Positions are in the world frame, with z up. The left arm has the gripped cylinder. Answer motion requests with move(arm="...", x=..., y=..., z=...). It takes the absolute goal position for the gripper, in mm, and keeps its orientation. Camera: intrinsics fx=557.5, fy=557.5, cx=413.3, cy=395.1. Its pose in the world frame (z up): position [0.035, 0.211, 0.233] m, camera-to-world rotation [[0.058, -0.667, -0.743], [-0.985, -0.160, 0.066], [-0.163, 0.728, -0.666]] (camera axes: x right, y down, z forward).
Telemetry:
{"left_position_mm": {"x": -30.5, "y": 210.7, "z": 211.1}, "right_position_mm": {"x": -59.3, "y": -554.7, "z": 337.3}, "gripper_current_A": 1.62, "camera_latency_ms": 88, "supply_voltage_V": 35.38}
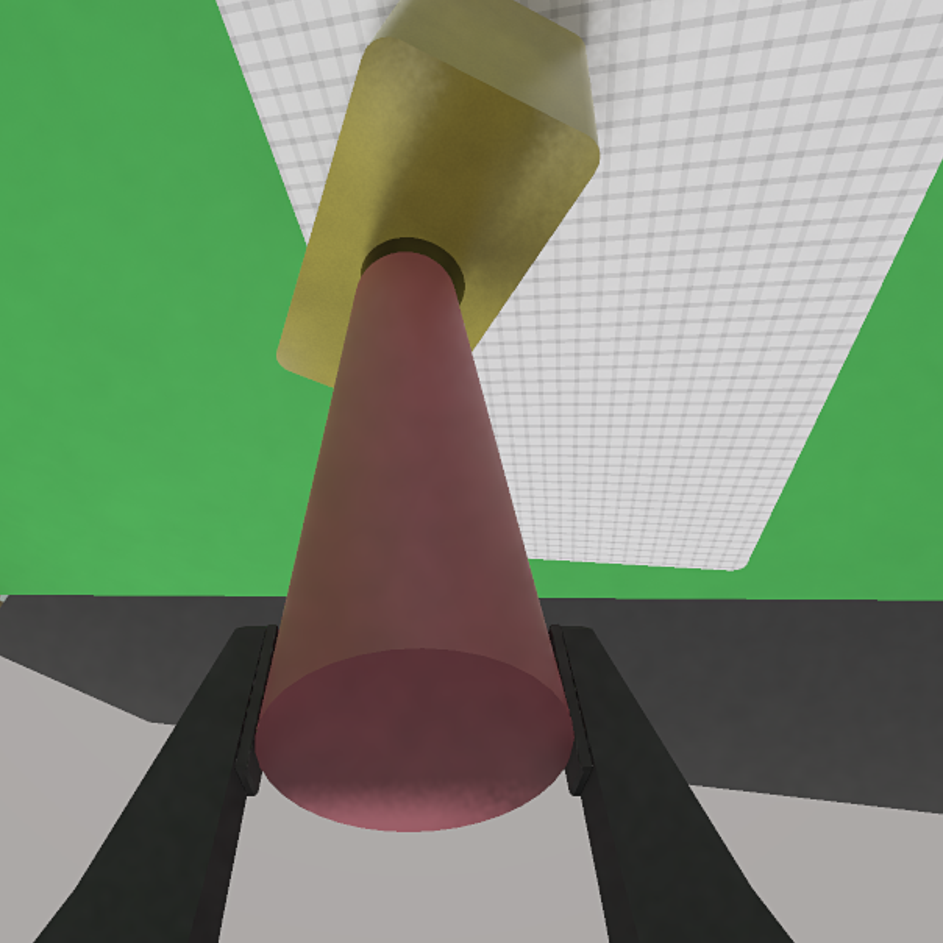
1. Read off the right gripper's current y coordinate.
-554.7 mm

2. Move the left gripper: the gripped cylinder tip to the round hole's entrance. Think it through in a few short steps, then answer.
Now at {"x": -30.5, "y": 210.7, "z": 211.1}
Move by {"x": -1.8, "y": -0.1, "z": -11.6}
x: -30.5 - 1.8 = -32.3
y: 210.7 - 0.1 = 210.6
z: 211.1 - 11.6 = 199.5
Final answer: move(arm="left", x=-32.3, y=210.6, z=199.5)

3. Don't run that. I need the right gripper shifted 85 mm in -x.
move(arm="right", x=-144.3, y=-554.7, z=337.3)
